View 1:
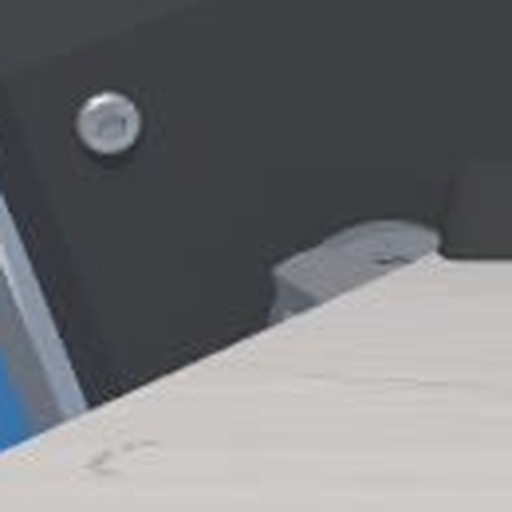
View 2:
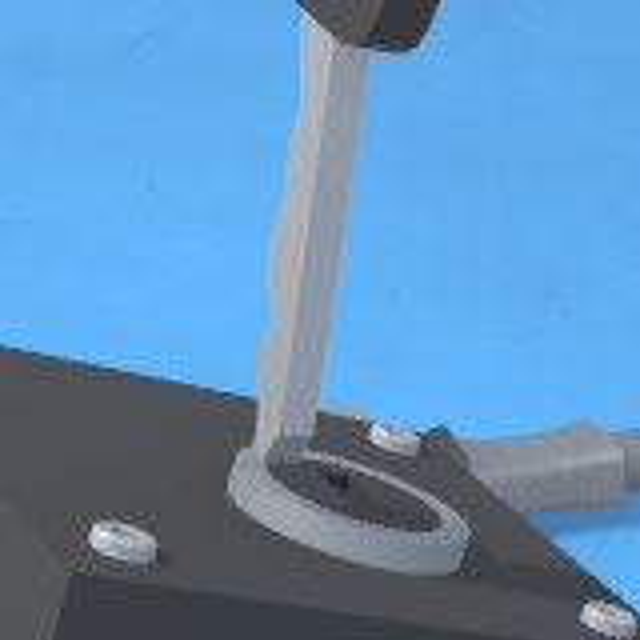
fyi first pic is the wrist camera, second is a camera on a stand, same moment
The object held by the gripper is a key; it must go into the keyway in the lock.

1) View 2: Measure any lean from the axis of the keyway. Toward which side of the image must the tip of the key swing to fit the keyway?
Left
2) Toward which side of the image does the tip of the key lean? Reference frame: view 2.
Right
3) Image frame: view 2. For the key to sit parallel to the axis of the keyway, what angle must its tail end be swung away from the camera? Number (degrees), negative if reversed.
+6
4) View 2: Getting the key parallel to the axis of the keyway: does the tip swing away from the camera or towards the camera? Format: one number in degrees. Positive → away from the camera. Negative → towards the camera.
-6
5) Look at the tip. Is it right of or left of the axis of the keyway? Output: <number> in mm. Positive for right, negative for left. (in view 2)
-6
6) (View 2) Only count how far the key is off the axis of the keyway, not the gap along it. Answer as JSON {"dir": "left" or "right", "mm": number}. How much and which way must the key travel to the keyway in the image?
{"dir": "right", "mm": 6}
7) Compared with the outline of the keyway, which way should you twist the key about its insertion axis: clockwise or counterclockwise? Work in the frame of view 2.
Twist it counterclockwise.
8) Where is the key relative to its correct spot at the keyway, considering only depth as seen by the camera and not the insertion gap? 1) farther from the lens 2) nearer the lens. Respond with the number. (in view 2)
2
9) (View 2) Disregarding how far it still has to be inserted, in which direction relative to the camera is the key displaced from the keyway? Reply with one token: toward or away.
toward
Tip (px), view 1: [314, 266]
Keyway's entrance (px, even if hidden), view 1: [390, 344]
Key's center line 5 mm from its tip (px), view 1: [333, 277]
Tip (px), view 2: [274, 456]
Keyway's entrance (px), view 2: [355, 494]
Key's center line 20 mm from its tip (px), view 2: [313, 180]
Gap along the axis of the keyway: 3 mm
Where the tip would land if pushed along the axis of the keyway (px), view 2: [262, 495]
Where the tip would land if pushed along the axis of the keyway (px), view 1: [300, 253]
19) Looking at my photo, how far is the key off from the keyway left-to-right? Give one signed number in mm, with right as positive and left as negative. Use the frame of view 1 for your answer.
-7 mm
